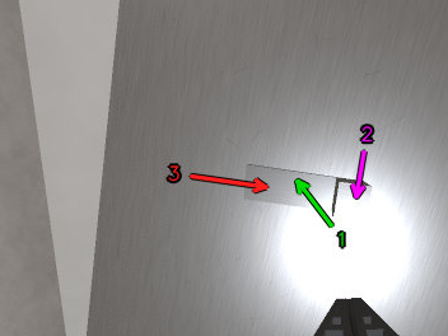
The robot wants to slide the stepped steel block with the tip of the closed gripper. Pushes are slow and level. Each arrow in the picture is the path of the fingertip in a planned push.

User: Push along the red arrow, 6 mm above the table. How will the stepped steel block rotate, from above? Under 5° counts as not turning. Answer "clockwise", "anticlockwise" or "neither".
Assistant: neither
